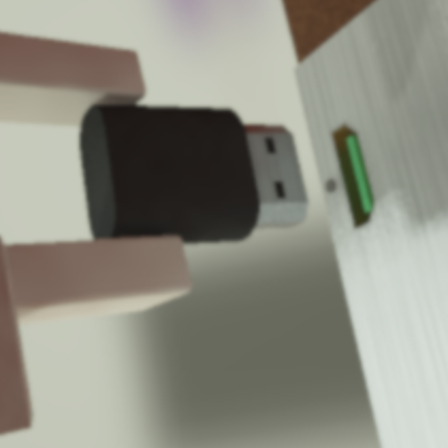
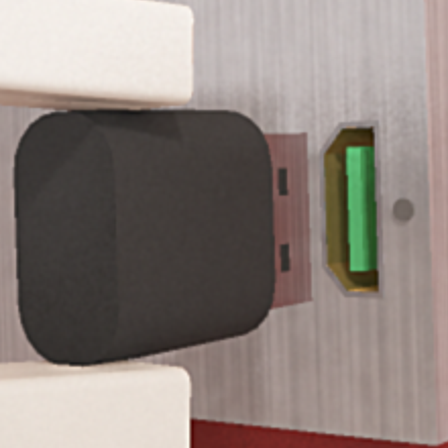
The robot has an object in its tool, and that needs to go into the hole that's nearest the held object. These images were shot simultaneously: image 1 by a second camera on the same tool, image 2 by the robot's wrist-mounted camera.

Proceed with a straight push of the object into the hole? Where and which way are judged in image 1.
Yes. It's lined up and straight, so guide it straight in.
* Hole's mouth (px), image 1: (354, 173)
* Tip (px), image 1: (292, 173)
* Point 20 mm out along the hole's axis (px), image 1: (232, 173)
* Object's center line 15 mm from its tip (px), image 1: (195, 174)
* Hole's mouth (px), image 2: (350, 209)
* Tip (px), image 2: (288, 216)
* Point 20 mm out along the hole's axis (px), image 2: (223, 222)
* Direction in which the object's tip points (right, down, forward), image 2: [0.60, -0.03, 0.80]
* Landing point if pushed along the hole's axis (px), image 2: (350, 210)
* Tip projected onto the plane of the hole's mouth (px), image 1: (354, 173)
